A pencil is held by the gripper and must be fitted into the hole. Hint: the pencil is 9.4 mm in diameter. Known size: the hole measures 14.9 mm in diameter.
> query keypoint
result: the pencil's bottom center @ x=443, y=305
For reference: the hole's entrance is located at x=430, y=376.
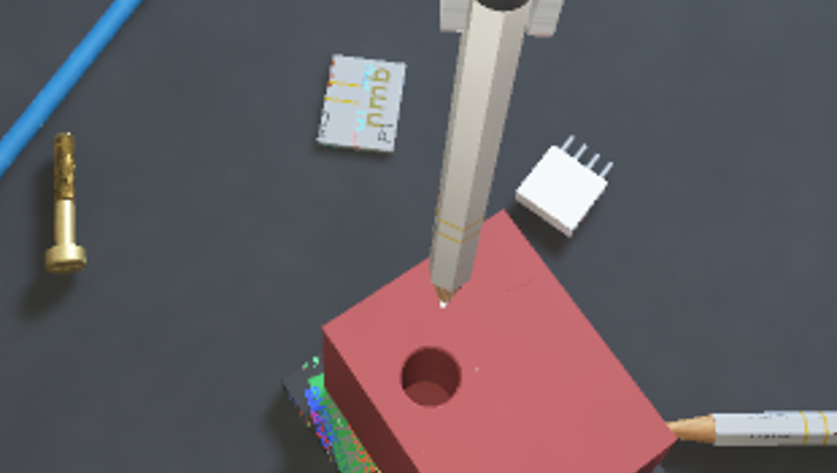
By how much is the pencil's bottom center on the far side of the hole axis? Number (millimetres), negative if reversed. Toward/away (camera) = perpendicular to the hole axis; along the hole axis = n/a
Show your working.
Bottom at x=443, y=305, hole at x=430, y=376
Gap along the axis ≈ 53.7 mm
Pushed straight in, it lands at x=430, y=376
Its miss has a component of 0.0 px towards the camera
Scale that way ≈ 3.96 px/mm
Offset = 0.0 / 3.96 = 0.0 mm
So: 0.0
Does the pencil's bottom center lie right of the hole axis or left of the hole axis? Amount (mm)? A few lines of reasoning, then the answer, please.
Bottom at x=443, y=305, hole at x=430, y=376
Gap along the axis ≈ 53.7 mm
Pushed straight in, it lands at x=430, y=376
Its miss has a component of 0.0 px left
Scale that way ≈ 3.98 px/mm
Offset = 0.0 / 3.98 = 0.0 mm
So: 0.0 mm
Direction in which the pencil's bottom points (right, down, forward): [-0.12, 0.52, 0.85]
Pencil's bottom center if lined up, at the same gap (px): x=443, y=305
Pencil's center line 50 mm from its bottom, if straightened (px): x=459, y=217
